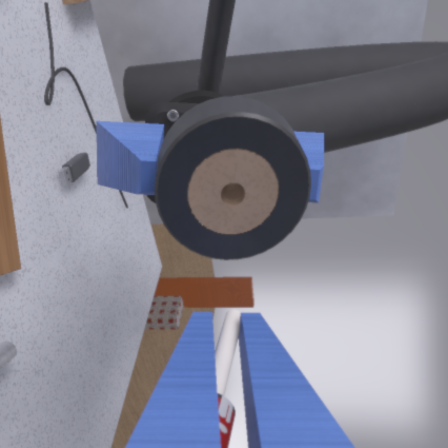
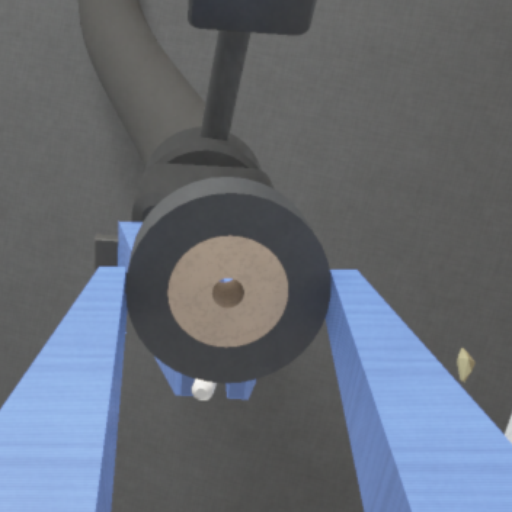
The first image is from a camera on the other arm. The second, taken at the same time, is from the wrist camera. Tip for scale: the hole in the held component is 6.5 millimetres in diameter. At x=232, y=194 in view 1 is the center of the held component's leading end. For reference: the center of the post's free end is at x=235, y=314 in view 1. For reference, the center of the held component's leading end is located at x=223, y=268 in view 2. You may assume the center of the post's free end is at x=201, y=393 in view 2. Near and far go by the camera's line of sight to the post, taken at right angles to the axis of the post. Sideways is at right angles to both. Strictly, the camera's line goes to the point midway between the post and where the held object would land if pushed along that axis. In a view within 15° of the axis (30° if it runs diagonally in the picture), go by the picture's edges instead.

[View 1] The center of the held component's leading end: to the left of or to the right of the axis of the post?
Left
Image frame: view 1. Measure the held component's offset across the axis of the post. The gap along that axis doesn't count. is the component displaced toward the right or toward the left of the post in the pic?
toward the left
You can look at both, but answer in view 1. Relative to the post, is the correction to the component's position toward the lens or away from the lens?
Away from the lens
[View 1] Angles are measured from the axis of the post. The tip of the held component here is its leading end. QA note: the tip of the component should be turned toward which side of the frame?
Left
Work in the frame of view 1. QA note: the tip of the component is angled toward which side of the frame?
Right
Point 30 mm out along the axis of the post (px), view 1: x=249, y=262
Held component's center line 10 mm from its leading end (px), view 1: x=230, y=179
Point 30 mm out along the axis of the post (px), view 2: x=170, y=462
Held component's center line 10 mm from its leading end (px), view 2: x=226, y=284
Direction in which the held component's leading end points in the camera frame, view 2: [0.01, -0.36, 0.93]
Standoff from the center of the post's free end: 5.0 mm
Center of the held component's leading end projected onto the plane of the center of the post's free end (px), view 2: x=227, y=261
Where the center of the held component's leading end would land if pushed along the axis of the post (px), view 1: x=229, y=202
